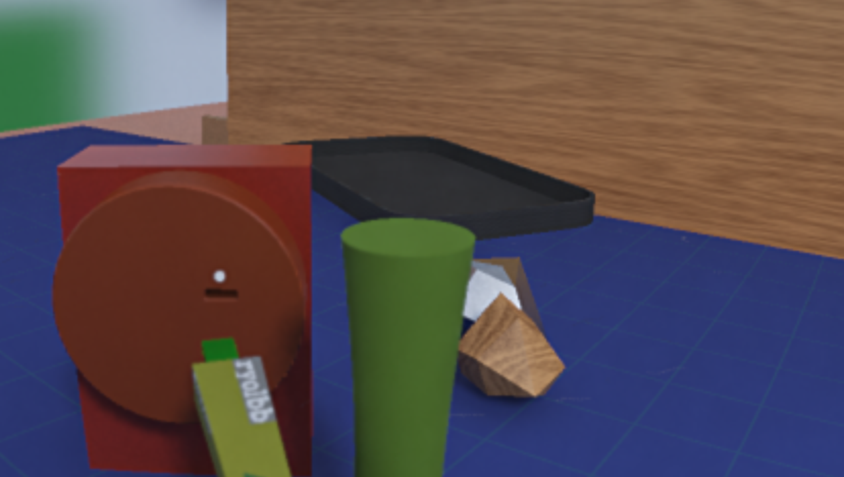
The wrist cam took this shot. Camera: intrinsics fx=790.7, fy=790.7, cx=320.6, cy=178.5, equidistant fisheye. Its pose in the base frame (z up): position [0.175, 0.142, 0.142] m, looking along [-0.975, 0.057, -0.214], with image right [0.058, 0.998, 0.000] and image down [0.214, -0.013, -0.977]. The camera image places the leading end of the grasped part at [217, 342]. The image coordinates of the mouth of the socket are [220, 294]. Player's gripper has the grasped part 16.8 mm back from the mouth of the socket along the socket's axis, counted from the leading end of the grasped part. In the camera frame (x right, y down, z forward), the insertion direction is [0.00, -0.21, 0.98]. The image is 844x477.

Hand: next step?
Swing the grasped part's rear end 17.6° left and 5.5° toward the camera, pivoting on its tip. Move the grasped part 2.1 mm left and 2.4 mm toward the camera. Then slide it straight in.
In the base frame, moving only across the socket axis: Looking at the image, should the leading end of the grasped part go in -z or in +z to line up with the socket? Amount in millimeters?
+z, 2.9 mm
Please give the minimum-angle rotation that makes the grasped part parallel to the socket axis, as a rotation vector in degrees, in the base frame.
[-1, -11, -15]
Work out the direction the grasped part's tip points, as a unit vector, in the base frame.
[-0.96, -0.20, 0.18]
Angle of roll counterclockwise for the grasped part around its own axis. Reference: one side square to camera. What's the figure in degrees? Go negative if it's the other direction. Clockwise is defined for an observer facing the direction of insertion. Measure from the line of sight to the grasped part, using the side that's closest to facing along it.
-9.6
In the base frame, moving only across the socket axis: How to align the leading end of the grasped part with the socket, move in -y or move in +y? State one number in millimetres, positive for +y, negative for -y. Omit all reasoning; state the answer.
-1.3
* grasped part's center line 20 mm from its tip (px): [235, 410]
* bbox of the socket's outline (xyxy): [204, 290, 236, 299]
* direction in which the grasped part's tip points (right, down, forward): [-0.26, -0.38, 0.89]
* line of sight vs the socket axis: 22.0°
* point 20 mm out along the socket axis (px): [207, 334]
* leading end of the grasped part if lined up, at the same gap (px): [209, 327]
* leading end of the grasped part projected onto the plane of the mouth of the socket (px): [227, 308]
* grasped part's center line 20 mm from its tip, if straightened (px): [202, 392]
